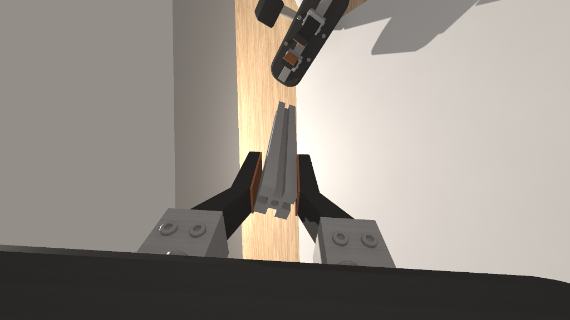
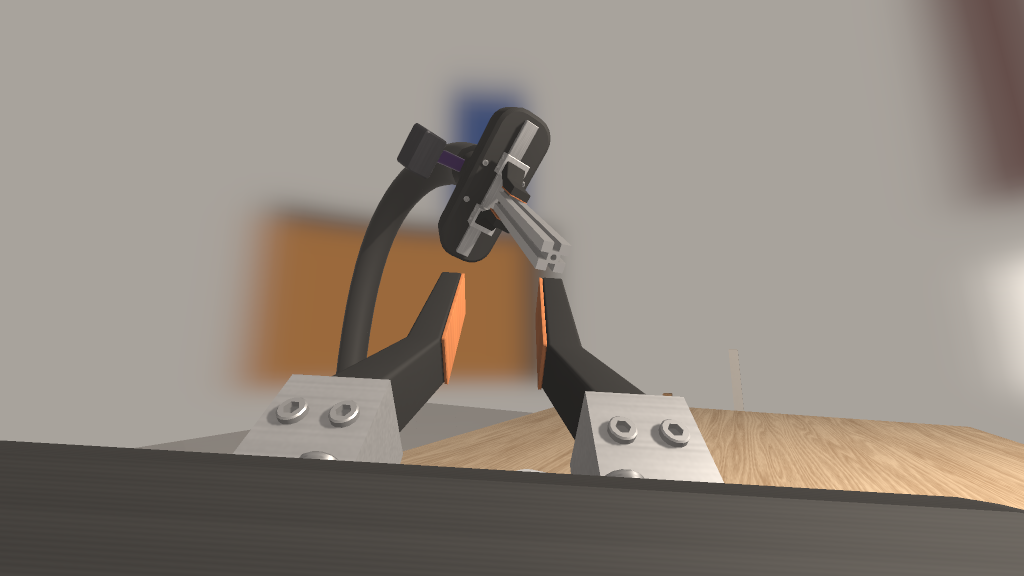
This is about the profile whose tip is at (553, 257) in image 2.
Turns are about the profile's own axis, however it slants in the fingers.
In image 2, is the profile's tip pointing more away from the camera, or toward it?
Toward

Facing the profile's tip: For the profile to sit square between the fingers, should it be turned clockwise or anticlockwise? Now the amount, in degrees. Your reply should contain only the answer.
Clockwise, 15°
